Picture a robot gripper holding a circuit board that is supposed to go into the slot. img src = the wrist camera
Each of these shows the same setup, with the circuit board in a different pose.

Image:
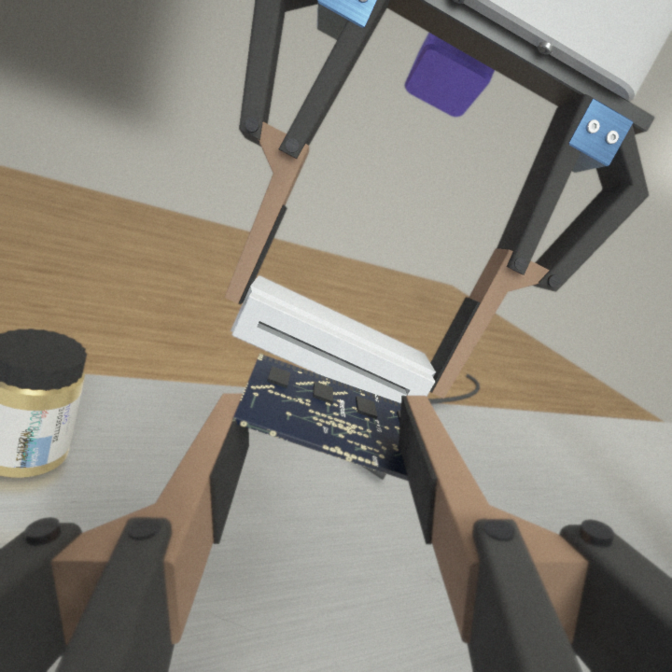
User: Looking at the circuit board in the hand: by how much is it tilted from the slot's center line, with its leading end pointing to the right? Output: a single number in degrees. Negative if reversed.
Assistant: 0
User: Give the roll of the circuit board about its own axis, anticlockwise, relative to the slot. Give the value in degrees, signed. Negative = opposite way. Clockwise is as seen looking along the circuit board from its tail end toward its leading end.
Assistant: 5
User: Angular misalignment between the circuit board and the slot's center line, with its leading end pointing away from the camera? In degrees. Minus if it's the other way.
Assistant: 0
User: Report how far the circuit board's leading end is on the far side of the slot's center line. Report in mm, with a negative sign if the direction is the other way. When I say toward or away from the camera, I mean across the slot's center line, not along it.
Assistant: 2.4
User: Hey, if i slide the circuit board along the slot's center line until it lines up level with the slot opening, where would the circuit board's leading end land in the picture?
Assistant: [345, 364]
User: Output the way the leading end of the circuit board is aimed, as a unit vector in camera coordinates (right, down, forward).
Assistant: [-0.02, -0.28, 0.96]

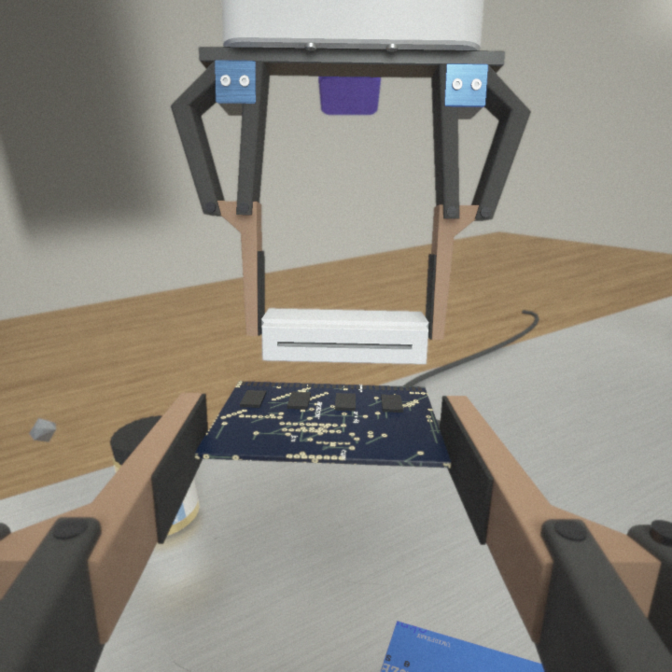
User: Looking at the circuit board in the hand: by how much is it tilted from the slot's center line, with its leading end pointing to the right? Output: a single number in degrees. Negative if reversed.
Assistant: 1
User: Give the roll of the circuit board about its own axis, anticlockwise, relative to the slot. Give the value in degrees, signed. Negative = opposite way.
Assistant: 0
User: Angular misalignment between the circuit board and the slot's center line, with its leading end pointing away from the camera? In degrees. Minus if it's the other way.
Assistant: -1
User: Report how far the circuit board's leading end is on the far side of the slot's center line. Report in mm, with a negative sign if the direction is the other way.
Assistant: -5.6
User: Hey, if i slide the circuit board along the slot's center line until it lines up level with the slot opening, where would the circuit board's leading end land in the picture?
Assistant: [335, 333]
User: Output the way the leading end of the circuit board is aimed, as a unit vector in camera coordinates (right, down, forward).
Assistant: [0.04, -0.29, 0.96]

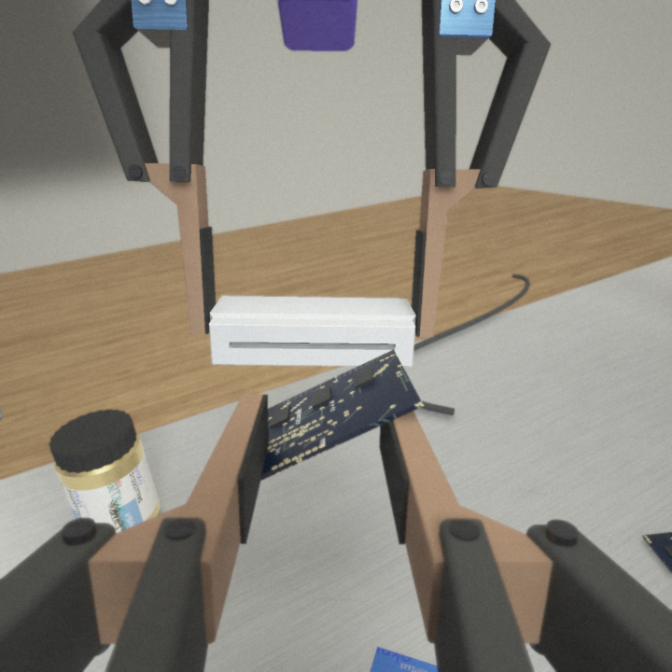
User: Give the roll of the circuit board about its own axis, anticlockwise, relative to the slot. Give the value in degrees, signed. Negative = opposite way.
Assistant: 27
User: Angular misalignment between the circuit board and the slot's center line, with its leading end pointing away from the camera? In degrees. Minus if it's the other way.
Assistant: 7
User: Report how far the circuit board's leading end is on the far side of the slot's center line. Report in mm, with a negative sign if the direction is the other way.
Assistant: 5.7
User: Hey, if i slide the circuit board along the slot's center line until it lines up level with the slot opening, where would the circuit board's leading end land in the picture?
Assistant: [312, 359]
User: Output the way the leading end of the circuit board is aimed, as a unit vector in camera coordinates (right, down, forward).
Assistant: [-0.02, -0.23, 0.97]

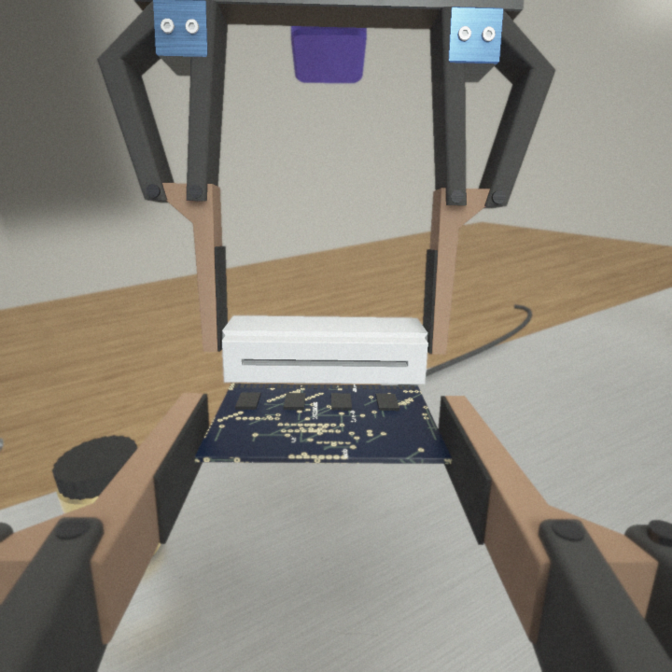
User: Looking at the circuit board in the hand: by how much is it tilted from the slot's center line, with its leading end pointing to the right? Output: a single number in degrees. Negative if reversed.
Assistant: 0
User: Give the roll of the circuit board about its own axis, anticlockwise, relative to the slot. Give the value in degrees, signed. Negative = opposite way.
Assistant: 0
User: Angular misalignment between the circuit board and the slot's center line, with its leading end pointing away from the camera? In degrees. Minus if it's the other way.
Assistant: 0
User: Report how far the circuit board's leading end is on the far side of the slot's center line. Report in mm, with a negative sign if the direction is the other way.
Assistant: 0.0
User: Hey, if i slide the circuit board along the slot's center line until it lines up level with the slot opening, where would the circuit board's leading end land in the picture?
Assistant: [325, 363]
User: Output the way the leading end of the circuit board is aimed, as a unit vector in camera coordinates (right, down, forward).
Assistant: [-0.02, -0.28, 0.96]
